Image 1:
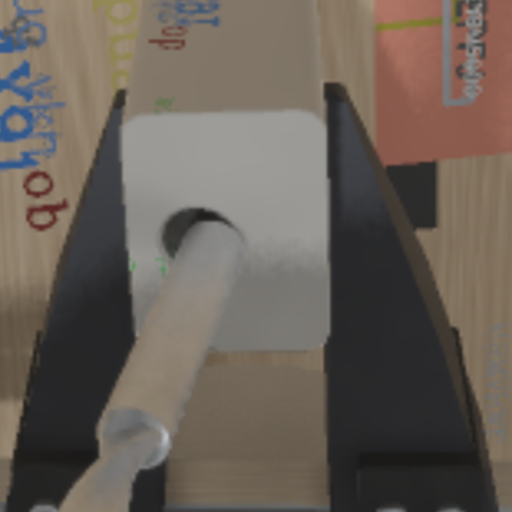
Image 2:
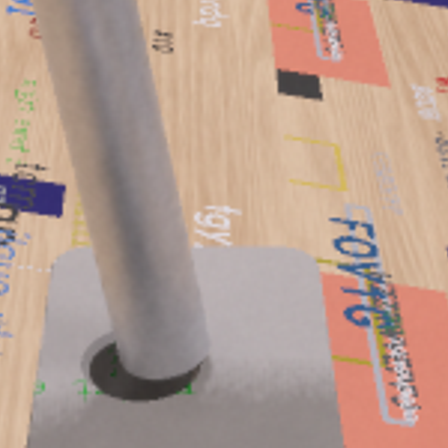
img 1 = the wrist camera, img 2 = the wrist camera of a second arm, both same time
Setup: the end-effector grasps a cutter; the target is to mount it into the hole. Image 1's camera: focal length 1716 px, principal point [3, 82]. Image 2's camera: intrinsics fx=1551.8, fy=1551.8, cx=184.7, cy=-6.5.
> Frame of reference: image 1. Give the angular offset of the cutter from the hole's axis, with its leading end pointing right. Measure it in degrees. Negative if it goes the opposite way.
11
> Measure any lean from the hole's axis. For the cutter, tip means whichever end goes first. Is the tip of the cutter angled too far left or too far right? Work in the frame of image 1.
Too far right
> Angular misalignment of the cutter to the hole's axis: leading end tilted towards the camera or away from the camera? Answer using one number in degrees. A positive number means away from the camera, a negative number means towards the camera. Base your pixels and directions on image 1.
-1
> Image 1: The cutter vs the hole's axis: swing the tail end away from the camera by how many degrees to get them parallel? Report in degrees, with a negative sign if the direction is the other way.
-1
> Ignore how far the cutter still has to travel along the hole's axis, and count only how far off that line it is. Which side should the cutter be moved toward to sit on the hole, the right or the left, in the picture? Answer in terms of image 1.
left
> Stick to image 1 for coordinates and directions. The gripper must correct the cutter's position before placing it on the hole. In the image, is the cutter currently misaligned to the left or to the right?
To the right
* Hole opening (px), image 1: [197, 241]
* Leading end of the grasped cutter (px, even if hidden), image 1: [214, 245]
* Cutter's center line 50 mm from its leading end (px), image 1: [110, 491]
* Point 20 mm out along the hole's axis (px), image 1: [191, 328]
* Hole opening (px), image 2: [141, 362]
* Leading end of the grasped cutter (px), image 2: [167, 356]
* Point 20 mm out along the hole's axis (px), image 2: [138, 157]
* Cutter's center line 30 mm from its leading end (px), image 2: [93, 41]
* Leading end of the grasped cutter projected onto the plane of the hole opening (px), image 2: [167, 363]
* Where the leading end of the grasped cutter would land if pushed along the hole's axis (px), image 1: [214, 242]
